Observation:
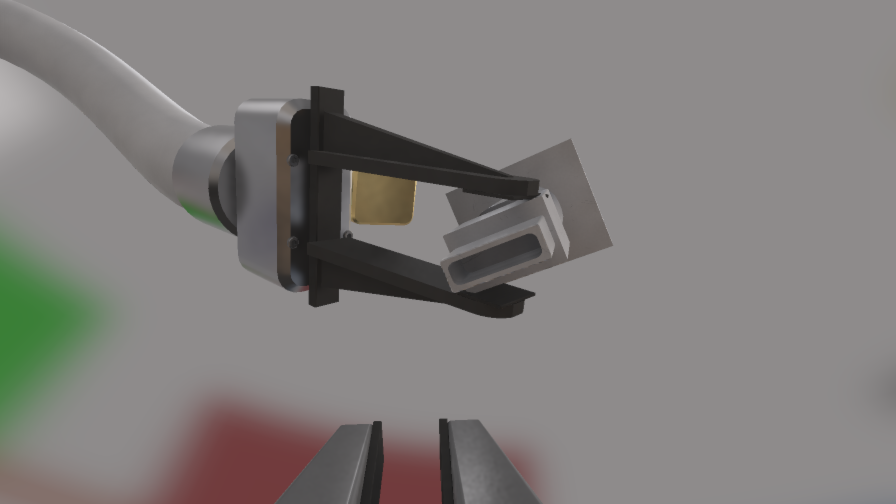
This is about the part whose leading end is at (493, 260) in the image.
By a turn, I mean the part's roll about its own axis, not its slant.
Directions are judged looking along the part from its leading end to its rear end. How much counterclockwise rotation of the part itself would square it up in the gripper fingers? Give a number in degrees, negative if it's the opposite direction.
-29
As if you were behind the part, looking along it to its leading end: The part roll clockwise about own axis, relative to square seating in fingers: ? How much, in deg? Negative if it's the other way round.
29
